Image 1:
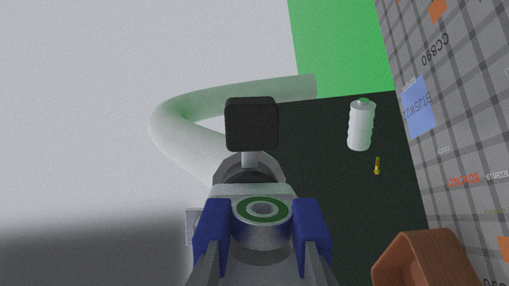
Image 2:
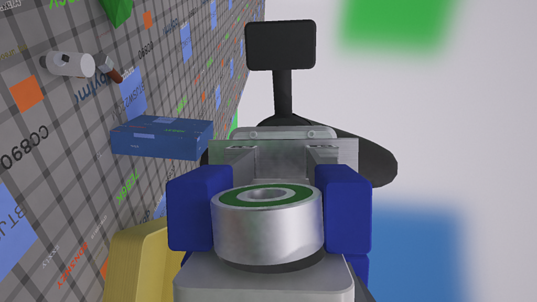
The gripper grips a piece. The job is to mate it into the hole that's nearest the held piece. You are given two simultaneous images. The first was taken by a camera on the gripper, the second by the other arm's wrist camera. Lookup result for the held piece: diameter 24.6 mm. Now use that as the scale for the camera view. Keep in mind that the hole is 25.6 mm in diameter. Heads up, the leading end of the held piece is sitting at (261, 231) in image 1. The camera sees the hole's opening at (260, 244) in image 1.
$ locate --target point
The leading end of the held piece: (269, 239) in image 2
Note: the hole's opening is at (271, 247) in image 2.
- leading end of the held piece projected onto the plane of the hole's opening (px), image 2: (269, 254)
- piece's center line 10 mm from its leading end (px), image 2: (266, 196)
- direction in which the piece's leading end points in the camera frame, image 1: [-0.05, 0.96, 0.28]

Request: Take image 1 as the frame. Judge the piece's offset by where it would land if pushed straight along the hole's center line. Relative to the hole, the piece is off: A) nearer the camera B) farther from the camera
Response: B

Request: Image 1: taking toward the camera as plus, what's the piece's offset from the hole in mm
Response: -3.6 mm
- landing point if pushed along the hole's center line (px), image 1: (261, 238)
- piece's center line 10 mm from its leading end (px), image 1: (262, 209)

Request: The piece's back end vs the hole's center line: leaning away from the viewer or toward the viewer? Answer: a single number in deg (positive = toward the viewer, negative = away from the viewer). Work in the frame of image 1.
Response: -1

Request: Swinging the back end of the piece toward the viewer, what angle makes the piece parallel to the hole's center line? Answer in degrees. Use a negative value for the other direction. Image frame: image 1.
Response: 1

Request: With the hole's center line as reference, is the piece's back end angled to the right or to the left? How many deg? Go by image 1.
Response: right, 3 degrees

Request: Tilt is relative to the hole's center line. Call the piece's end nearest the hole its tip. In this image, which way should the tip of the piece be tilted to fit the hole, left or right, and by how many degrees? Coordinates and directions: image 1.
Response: Right, 3 degrees

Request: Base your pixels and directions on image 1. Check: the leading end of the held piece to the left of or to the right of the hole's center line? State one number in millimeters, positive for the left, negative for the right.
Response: -0.2
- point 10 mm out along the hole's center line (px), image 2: (270, 206)
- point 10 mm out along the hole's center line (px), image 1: (260, 222)
